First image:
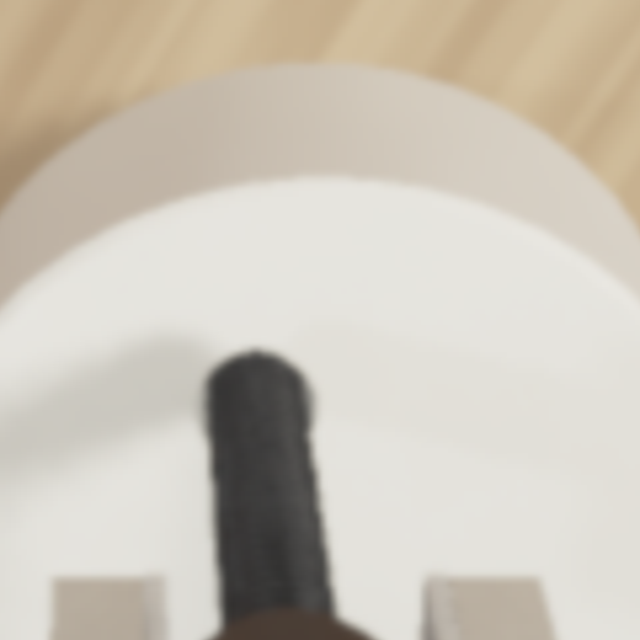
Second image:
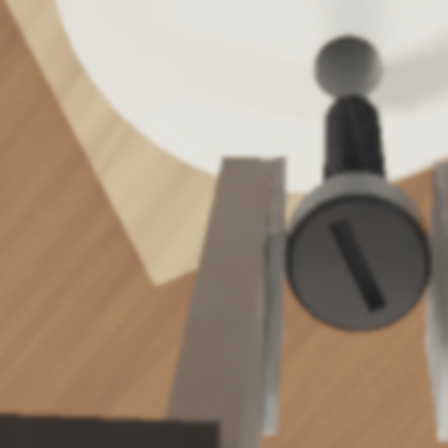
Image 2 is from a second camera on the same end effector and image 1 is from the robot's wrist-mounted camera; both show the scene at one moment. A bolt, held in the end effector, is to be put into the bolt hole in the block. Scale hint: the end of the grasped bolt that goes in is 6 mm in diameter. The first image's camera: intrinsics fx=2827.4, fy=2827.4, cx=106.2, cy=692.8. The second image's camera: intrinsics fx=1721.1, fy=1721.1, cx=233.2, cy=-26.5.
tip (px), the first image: (254, 393)
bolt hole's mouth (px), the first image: (256, 409)
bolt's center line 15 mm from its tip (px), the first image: (267, 515)
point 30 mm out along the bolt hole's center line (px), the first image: (259, 627)
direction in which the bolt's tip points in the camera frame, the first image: [0.00, -0.52, 0.86]
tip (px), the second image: (352, 121)
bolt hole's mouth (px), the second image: (348, 68)
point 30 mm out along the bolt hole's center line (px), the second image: (365, 178)
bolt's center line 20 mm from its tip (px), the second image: (354, 183)
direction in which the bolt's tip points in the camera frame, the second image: [0.06, -0.19, 0.98]
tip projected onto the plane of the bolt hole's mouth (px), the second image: (349, 100)
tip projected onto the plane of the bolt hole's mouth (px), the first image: (254, 354)

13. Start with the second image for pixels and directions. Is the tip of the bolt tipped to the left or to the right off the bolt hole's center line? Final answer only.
right

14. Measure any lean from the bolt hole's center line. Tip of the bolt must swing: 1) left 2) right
1

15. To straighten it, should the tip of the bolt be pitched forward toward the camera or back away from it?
The tip should be pitched forward toward the camera.

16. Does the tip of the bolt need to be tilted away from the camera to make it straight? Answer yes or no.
no

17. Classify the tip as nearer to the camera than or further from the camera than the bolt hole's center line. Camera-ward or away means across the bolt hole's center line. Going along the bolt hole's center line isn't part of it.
further

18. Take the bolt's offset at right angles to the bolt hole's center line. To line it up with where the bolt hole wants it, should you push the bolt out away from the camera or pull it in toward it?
Pull in

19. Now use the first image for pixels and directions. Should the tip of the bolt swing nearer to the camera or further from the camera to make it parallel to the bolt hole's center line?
further

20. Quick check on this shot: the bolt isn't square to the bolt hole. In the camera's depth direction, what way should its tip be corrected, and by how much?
Away from the camera, 4°

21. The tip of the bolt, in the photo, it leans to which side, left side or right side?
left

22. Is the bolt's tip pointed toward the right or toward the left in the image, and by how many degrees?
Toward the left, 2°
